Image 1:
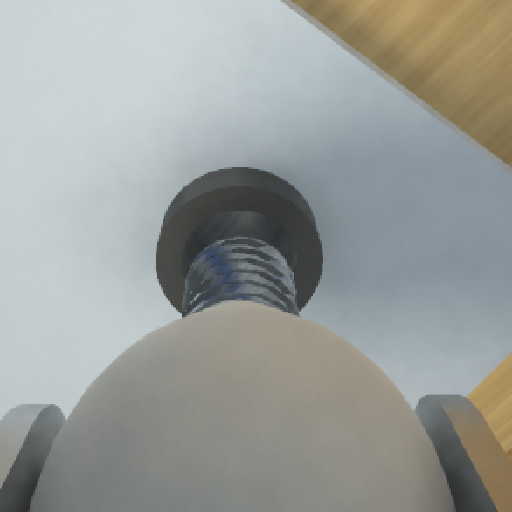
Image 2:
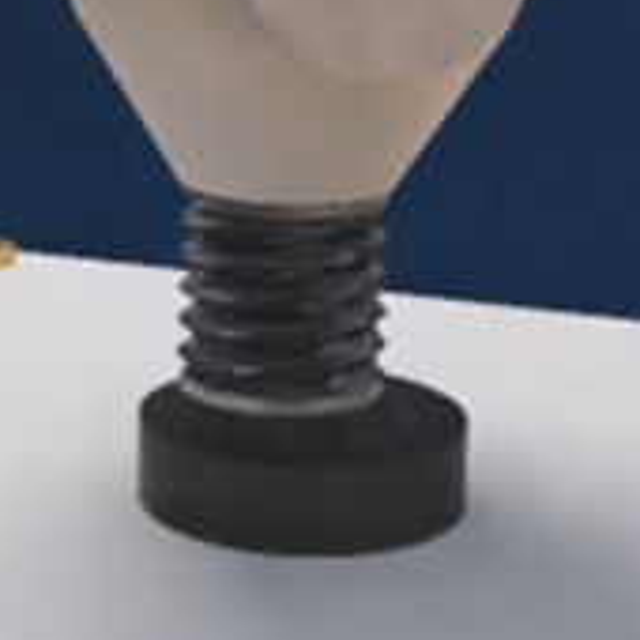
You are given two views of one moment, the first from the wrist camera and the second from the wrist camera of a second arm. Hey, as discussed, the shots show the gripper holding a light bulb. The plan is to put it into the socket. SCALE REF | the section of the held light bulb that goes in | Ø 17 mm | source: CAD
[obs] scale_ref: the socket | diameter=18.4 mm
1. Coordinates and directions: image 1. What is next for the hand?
Shift the light bulb 2 mm to the near side. Then slide it straight in.
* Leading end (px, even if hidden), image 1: (240, 282)
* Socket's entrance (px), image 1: (239, 262)
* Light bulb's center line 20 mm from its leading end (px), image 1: (241, 376)
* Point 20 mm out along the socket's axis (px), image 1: (240, 352)
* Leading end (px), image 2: (279, 388)
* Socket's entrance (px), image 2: (302, 412)
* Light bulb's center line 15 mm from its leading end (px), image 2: (285, 205)
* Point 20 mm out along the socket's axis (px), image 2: (306, 170)
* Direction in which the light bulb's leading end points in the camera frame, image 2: [-0.02, 0.99, 0.13]
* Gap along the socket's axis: 2 mm
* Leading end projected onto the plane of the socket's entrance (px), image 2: (279, 414)
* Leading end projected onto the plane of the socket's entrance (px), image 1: (239, 273)
